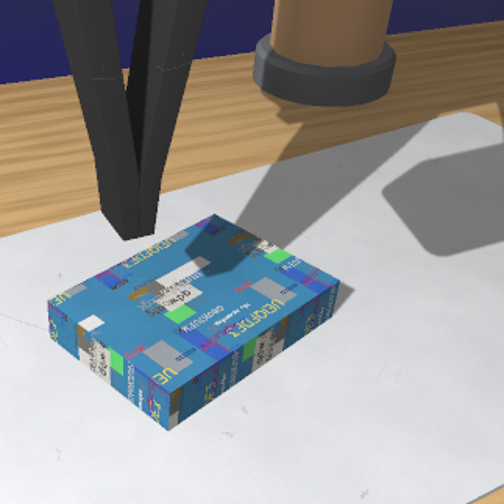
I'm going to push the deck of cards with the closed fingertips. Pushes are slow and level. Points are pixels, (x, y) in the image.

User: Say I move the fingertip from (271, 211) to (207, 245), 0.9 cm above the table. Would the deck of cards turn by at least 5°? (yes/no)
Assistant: yes
